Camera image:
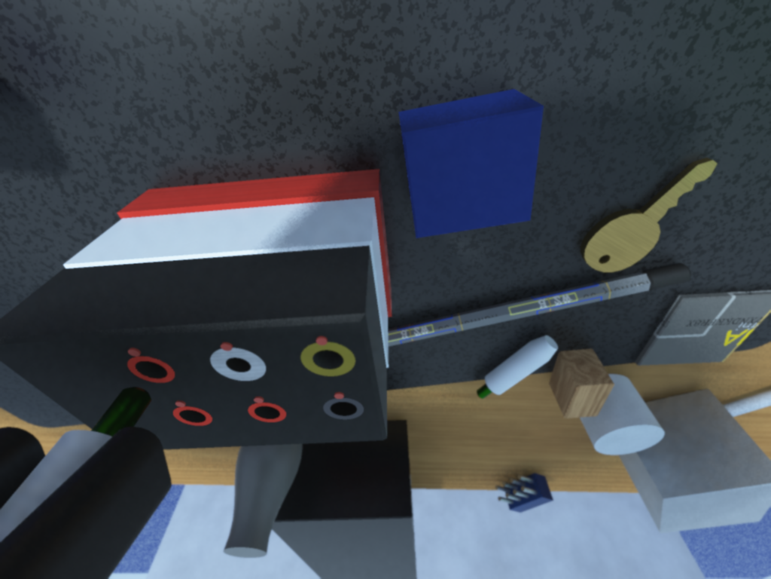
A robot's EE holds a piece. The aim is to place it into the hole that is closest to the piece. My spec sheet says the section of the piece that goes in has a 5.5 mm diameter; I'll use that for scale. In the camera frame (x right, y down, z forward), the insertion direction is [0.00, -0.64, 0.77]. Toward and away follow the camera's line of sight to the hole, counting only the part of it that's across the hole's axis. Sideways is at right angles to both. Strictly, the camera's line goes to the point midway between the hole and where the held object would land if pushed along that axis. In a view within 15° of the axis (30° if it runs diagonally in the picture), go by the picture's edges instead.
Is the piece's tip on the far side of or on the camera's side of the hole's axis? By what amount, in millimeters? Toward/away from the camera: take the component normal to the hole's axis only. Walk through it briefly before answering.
Tip at (139, 392), hole at (151, 369)
Gap along the axis ≈ 2.5 mm
Pushed straight in, it lands at (146, 381)
Its miss has a component of 13.2 px away from the camera
Scale that way ≈ 2.69 px/mm
Offset = 13.2 / 2.69 = 4.9 mm
Answer: 4.9 mm to the far side

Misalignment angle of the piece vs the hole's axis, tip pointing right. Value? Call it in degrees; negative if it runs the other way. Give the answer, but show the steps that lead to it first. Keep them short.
Tip at (139, 392)
10 mm back along its center line: (103, 441)
If it were straight, that would be at (107, 442)
The difference has a component of 3.3 px left
At about 6.52 px/mm, that's 3.3 / 6.52 = 0.5 mm
Its rear end leans asin(0.5 / 10) = 3° that way, so its tip points right
Answer: 3

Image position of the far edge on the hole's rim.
(147, 376)

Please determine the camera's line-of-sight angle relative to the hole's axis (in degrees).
61
